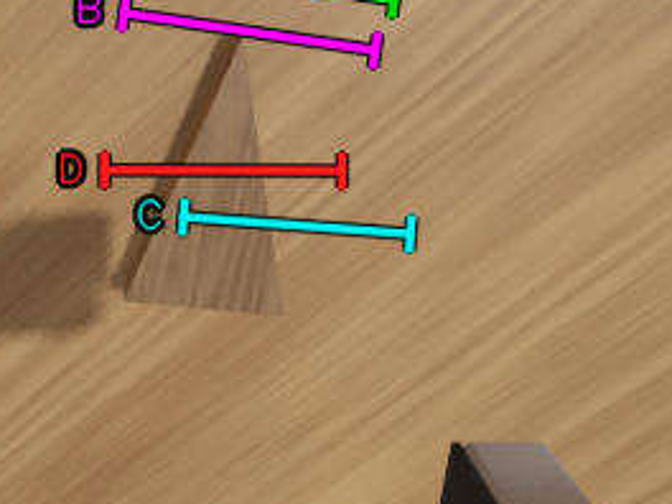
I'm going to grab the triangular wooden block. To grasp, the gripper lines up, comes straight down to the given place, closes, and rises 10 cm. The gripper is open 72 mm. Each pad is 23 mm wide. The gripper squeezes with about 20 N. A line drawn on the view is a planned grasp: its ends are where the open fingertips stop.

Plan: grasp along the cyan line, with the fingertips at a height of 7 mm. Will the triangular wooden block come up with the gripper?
No
